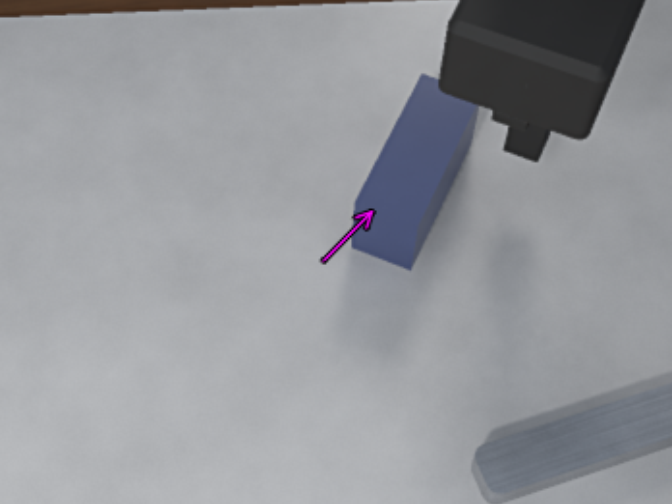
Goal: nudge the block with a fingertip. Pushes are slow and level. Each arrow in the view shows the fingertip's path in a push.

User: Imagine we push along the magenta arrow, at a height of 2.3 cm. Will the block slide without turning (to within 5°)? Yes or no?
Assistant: Yes
